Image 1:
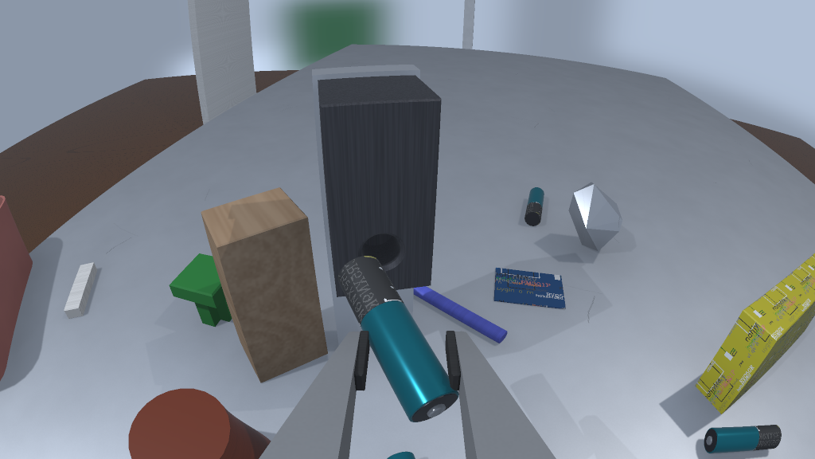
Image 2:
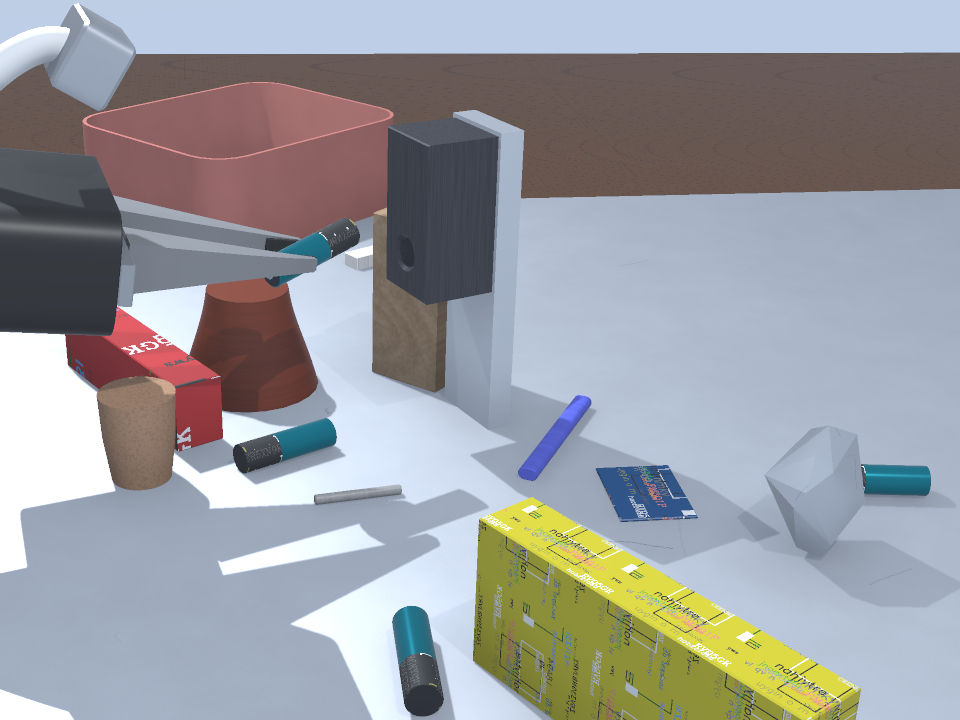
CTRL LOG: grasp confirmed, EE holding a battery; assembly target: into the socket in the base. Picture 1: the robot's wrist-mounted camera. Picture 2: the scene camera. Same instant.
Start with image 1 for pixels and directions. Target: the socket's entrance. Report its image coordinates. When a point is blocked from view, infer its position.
(382, 252)
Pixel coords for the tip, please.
(358, 271)
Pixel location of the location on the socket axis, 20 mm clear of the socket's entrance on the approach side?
(391, 286)
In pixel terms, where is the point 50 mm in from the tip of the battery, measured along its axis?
(435, 408)
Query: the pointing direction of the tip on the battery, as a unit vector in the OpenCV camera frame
[-0.44, -0.63, 0.63]
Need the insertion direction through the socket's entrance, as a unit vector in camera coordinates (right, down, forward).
[-0.21, -0.53, 0.82]
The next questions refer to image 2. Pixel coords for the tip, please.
(350, 231)
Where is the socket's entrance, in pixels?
(404, 252)
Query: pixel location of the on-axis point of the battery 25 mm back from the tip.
(310, 251)
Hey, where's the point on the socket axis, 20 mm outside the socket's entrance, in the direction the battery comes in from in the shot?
(368, 259)
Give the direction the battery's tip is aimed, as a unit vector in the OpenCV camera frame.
[0.67, -0.44, 0.60]
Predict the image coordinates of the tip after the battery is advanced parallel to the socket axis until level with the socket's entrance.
(393, 224)
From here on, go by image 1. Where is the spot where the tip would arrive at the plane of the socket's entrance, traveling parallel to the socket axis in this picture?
(351, 231)
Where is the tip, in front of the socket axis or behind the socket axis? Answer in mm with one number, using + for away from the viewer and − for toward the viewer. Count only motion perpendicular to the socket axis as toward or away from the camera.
-12.7
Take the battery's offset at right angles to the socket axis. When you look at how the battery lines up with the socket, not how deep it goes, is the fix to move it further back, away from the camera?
Yes
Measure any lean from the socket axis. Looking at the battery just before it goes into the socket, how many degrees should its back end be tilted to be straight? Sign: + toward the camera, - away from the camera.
+13°
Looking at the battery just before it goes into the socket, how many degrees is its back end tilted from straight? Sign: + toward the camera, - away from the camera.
-13°
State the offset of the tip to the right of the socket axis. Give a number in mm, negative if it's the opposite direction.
-9.2
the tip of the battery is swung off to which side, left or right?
left
